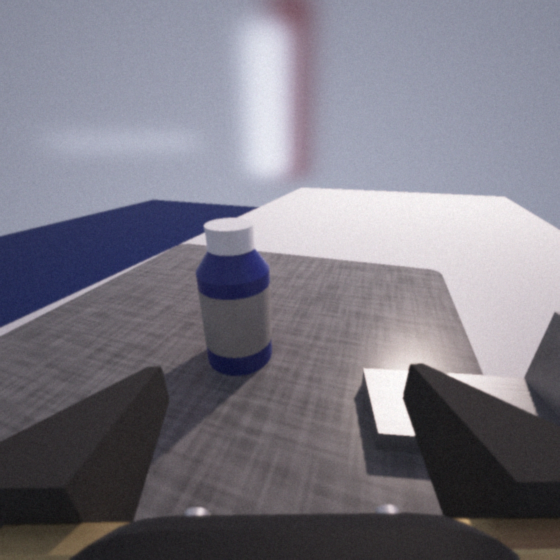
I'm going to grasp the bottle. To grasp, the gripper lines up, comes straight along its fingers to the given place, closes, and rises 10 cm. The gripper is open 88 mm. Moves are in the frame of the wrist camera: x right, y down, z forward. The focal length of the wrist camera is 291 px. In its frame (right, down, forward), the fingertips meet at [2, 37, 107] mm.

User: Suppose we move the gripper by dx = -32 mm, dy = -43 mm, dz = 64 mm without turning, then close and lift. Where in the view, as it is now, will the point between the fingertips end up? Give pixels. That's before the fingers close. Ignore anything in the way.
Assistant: [228, 270]

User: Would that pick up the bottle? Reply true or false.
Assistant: true

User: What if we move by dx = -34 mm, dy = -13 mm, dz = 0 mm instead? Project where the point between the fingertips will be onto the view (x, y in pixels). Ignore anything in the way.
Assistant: [192, 347]

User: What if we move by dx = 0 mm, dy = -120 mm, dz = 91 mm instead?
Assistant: [283, 157]

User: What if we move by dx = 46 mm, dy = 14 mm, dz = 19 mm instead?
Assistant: [391, 398]

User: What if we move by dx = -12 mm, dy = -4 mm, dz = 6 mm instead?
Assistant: [254, 365]
